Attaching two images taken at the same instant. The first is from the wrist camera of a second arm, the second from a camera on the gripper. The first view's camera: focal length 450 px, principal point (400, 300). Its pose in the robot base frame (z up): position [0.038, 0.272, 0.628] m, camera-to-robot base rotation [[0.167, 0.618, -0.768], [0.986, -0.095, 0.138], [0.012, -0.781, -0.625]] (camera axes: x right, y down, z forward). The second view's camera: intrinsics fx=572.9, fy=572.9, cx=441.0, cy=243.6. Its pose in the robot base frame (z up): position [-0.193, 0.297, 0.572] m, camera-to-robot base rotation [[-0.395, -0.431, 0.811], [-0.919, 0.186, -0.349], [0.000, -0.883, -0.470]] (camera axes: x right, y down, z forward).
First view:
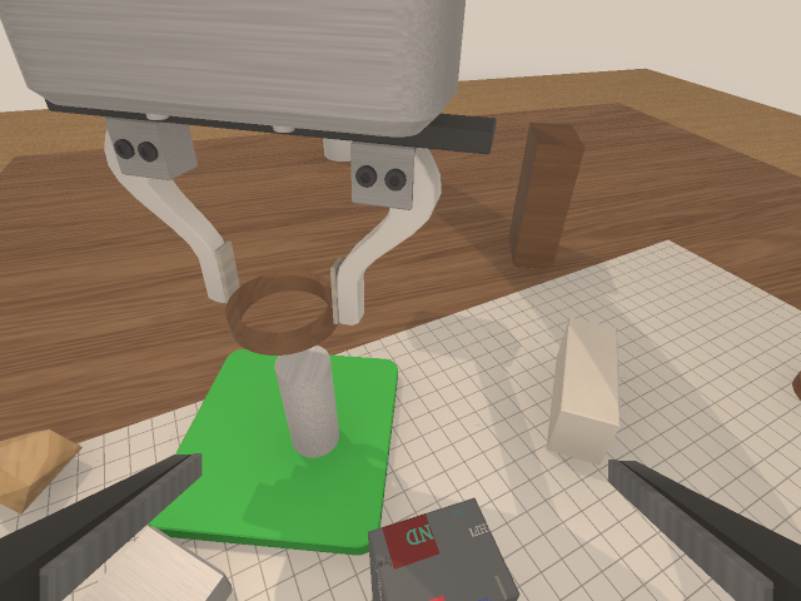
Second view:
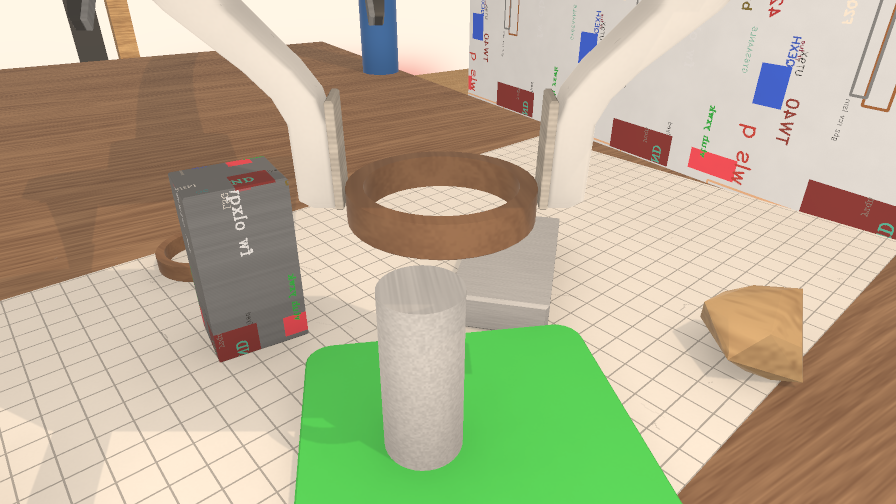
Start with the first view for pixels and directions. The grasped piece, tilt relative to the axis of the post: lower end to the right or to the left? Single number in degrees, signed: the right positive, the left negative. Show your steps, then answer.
Lower end at (286, 317)
10 mm back along its center line: (282, 295)
If it were straight, that would be at (282, 295)
The difference has a component of 0.0 px to the right
At about 2.93 px/mm, that's 0.0 / 2.93 = 0.0 mm
Its rear end leans asin(0.0 / 10) = 0° that way
Answer: 0

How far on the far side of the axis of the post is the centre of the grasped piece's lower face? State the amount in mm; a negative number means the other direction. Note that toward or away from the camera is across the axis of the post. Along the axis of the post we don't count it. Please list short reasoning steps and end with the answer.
The first view: lower end at (286, 317), post at (302, 362)
The second view: lower end at (441, 214), post at (420, 288)
Let g be the gap along the axis, d the offset away from the first view's camera, and s the offset to the right in the first view
s ≈ -2.8 mm
In the first view it looks 17.3 mm out along the axis: 0.7 g + 0.71 d + 0.01 s = 17.3
In the second view it looks 15.4 mm out along the axis: 0.84 g - 0.47 d - 0.26 s = 15.4
Solving: g = 20.1 mm, d = 4.6 mm
Answer: 4.6

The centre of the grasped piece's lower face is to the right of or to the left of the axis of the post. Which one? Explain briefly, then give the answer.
Lower end at (286, 317), post at (302, 362)
Gap along the axis ≈ 19.9 mm
Pushed straight on, it lands at (293, 355)
Its miss has a component of 7.5 px to the left
Scale that way ≈ 2.64 px/mm
Offset = 7.5 / 2.64 = 2.8 mm
Answer: left
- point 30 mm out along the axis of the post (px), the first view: (292, 302)
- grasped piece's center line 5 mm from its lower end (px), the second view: (441, 193)
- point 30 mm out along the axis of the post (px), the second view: (418, 165)
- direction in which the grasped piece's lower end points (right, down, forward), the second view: [0.00, 0.88, 0.47]
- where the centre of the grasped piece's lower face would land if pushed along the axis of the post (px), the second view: (441, 294)
